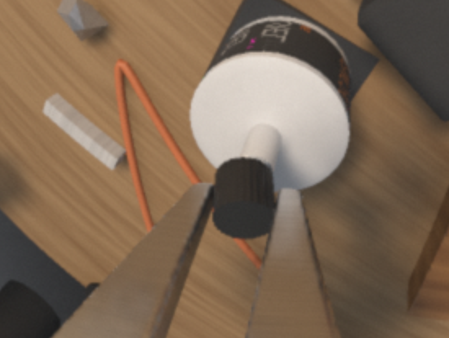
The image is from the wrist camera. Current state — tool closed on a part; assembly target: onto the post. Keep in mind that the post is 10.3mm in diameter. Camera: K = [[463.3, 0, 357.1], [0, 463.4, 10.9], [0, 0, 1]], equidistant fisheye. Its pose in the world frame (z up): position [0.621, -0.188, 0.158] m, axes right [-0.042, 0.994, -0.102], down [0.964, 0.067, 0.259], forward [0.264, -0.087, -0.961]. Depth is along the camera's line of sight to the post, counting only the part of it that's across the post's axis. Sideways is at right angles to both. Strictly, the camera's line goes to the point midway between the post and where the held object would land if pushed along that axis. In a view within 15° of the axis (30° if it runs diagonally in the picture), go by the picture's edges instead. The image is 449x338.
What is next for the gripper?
Tilt the part's tail end 13° left and 4° towards the camera, pivoting on its leading end. Move the part 2.0 mm right and 3.8 mm away from the camera. Then guide it straight on.

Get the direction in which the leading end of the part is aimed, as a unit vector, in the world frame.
[-0.18, -0.29, -0.94]

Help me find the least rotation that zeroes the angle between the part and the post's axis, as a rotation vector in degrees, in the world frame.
[11, -8, 0]

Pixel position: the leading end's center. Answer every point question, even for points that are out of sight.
(244, 177)

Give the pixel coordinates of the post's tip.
(254, 170)

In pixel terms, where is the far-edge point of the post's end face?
(250, 183)

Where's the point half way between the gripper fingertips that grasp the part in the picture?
(247, 193)

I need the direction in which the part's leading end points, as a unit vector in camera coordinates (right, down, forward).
[-0.19, -0.44, 0.88]

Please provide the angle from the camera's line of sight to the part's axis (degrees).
46°

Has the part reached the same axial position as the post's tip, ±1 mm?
no

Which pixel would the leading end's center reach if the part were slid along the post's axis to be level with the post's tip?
(250, 158)
